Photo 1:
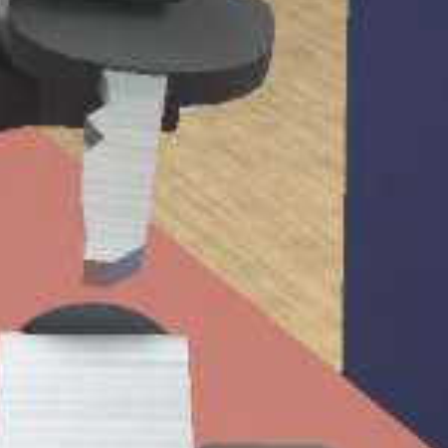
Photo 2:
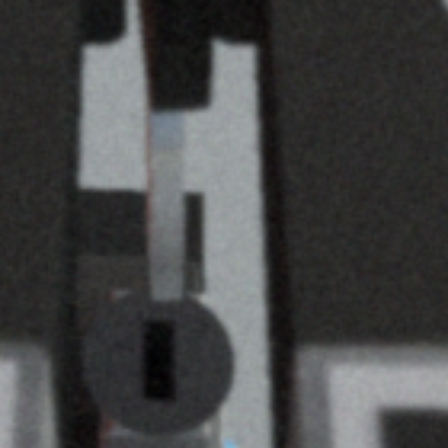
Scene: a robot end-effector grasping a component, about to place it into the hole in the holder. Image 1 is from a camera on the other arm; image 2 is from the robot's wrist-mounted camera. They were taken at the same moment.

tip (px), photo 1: (96, 274)
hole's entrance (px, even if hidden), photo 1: (91, 379)
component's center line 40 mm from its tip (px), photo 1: (137, 44)
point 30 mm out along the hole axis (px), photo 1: (95, 142)
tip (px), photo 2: (166, 288)
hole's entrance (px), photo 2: (158, 360)
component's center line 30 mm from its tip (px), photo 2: (163, 32)
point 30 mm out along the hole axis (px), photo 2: (183, 169)
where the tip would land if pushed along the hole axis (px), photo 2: (157, 357)
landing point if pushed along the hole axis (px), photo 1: (94, 380)
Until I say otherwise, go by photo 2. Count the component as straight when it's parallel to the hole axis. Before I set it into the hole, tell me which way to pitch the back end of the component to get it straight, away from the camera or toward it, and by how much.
Toward the camera by 4°
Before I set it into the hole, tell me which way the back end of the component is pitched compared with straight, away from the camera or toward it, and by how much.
Away from the camera by 4°
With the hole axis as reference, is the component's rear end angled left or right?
left
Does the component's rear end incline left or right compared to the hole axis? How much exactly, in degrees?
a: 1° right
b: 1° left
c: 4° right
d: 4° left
d
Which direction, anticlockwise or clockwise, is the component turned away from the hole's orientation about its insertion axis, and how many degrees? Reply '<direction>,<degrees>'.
anticlockwise,5
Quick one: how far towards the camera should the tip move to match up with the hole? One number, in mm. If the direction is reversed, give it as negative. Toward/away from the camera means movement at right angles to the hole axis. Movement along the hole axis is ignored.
0.2
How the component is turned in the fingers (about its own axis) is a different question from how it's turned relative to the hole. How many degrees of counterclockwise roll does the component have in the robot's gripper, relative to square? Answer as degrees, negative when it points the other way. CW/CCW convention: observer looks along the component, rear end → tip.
5
